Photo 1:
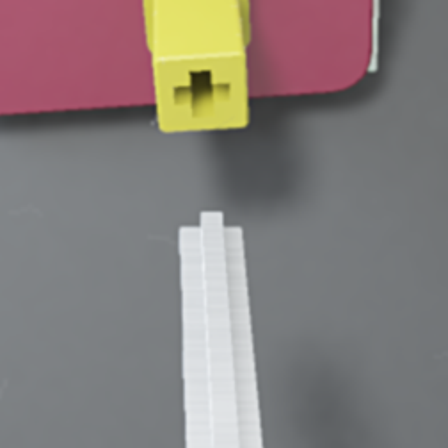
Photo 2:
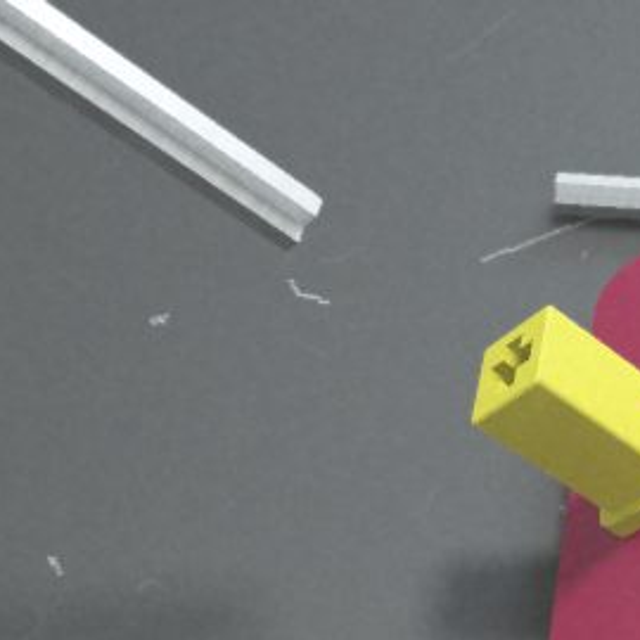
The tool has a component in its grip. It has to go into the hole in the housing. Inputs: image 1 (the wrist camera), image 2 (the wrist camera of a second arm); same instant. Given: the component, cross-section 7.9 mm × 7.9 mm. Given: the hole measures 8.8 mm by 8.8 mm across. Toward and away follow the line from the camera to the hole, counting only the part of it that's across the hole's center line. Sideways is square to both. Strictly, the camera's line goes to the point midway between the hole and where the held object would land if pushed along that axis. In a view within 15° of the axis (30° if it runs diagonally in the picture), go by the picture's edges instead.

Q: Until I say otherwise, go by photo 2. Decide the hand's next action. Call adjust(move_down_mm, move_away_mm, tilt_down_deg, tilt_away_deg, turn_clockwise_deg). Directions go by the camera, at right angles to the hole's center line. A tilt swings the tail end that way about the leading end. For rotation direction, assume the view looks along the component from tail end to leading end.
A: adjust(-0.3, -0.3, 0, 0, -5)
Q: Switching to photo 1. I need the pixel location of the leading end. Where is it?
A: (210, 235)
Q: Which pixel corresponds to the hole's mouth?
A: (201, 94)
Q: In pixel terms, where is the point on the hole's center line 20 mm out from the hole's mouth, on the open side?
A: (206, 172)
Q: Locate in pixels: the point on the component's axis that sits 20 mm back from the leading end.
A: (217, 346)
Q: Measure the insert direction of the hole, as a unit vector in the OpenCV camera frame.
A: [0.00, -0.56, 0.83]
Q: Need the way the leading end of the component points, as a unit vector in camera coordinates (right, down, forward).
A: [0.00, -0.56, 0.83]
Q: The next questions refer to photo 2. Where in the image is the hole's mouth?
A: (509, 364)
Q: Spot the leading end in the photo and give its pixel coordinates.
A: (301, 223)
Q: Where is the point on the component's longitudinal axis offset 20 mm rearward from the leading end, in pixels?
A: (154, 121)
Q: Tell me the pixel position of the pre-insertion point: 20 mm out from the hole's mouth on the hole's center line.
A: (389, 281)
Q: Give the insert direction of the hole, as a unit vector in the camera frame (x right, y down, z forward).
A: [0.73, 0.44, 0.52]
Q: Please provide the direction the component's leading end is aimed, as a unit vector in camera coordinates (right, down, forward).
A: [0.73, 0.44, 0.52]
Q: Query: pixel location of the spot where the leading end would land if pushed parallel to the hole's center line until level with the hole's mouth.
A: (507, 365)
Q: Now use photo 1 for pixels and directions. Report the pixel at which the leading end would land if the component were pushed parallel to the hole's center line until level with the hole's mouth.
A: (202, 96)
